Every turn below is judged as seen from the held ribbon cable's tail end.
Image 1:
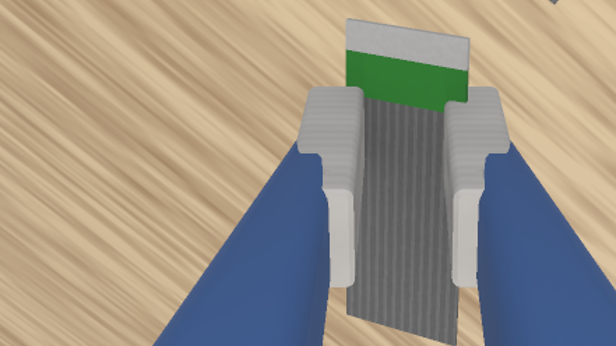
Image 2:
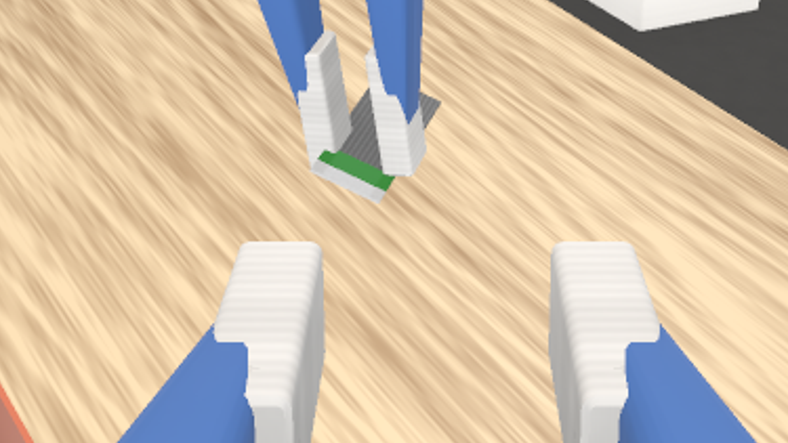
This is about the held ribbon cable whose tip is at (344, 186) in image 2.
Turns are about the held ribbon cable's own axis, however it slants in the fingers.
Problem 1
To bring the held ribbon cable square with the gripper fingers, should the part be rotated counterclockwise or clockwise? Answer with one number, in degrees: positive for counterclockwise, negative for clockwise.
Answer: -25

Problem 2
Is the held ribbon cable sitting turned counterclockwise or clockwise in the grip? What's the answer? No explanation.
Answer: counterclockwise
